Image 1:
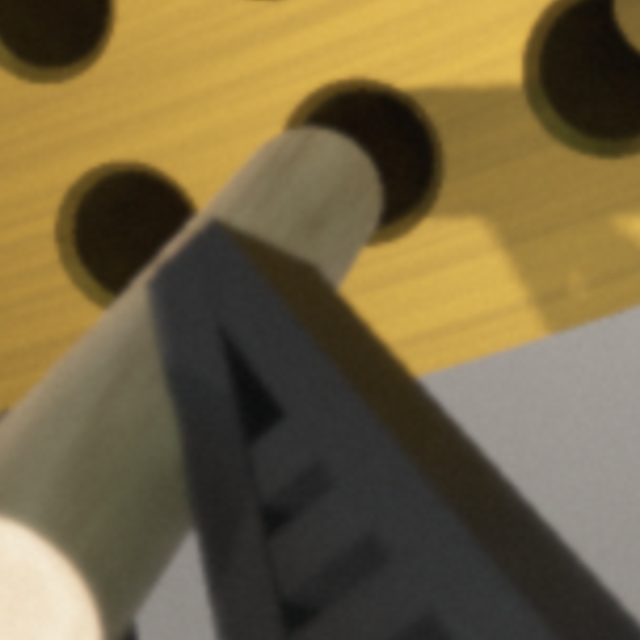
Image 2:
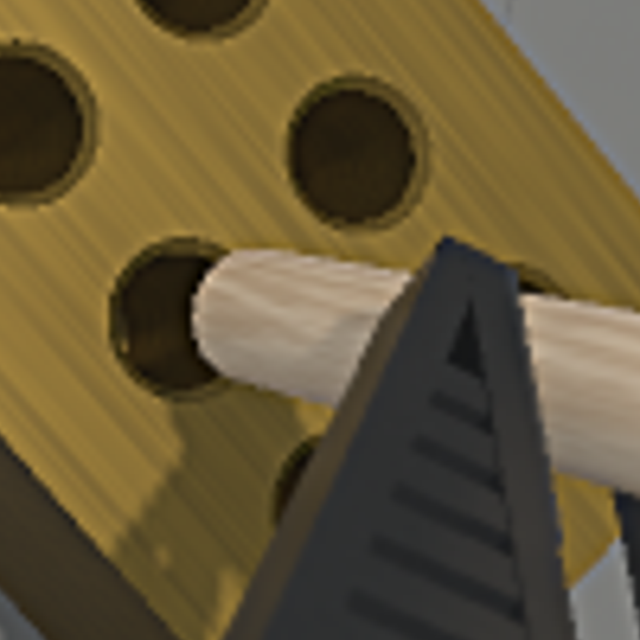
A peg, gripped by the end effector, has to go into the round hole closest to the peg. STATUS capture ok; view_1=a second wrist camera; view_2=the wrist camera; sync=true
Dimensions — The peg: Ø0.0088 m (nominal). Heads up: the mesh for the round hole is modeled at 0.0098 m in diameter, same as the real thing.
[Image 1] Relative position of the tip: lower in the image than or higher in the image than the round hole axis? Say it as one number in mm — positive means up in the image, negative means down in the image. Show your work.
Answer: Tip at [309, 197], round hole at [359, 162]
Gap along the axis ≈ 11.3 mm
Pushed straight in, it lands at [366, 155]
Its miss has a component of 7.7 px up in the image
Scale that way ≈ 14.57 px/mm
Offset = 7.7 / 14.57 = 0.5 mm
=> 0.5
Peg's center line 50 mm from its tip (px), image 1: [56, 526]
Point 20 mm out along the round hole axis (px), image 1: [249, 242]
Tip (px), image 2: [255, 315]
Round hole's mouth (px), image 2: [186, 320]
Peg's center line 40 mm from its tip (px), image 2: [572, 388]
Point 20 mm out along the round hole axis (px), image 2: [296, 303]
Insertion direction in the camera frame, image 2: [-0.35, 0.07, 0.93]
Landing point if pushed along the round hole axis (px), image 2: [195, 324]
